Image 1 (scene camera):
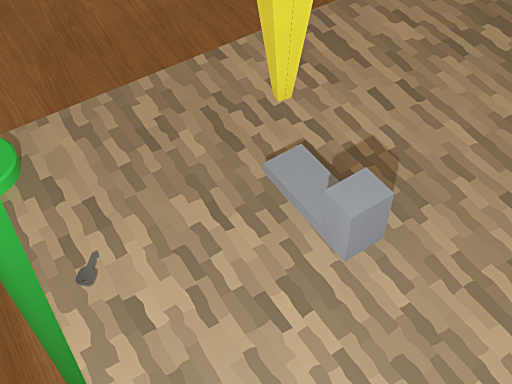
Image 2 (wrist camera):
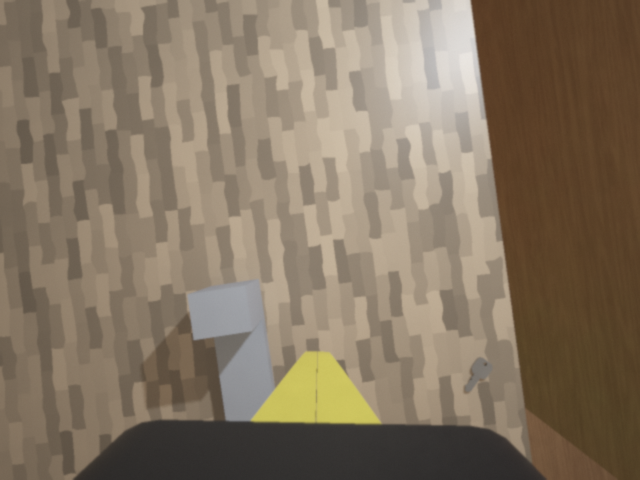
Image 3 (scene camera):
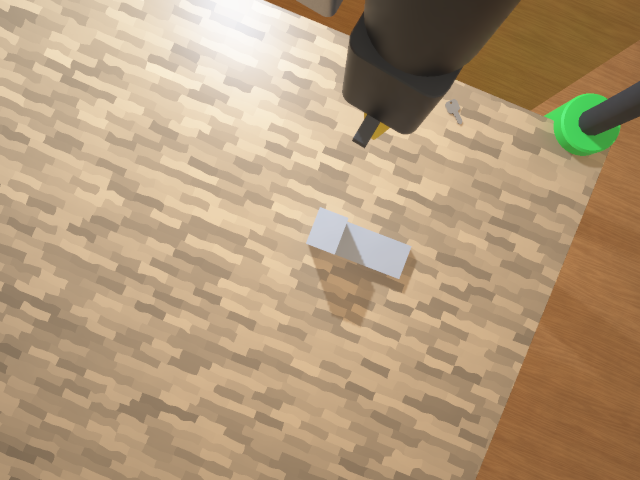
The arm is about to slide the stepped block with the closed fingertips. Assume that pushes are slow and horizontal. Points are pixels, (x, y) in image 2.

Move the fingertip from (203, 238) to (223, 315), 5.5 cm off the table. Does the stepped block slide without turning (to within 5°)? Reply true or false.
true
